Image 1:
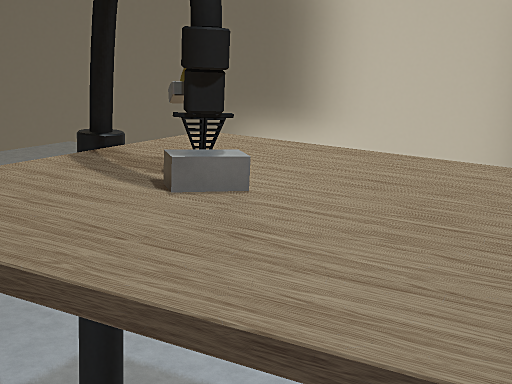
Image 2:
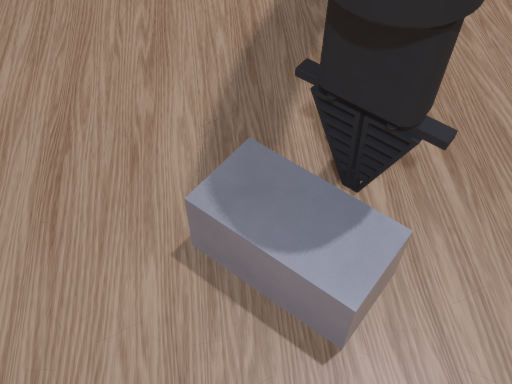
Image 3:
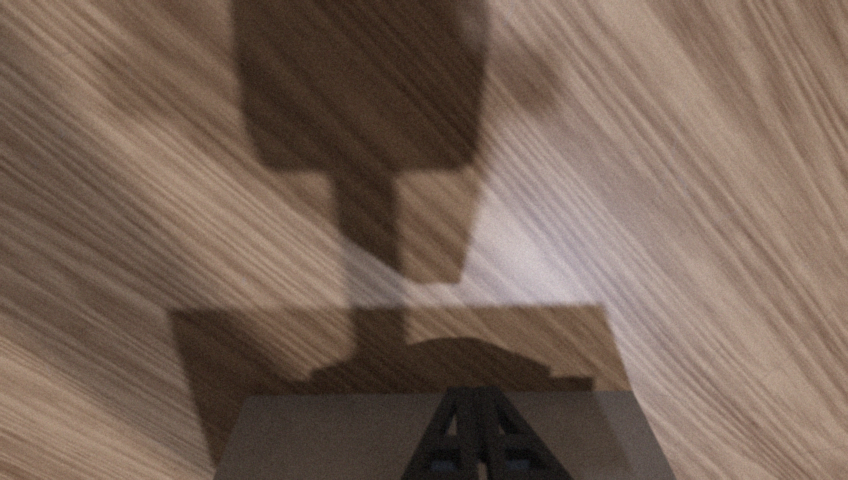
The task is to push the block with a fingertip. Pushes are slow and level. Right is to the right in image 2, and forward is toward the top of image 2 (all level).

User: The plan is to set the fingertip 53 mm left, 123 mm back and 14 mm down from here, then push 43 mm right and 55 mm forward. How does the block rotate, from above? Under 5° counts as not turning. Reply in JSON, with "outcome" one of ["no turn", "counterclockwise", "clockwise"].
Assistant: {"outcome": "counterclockwise"}
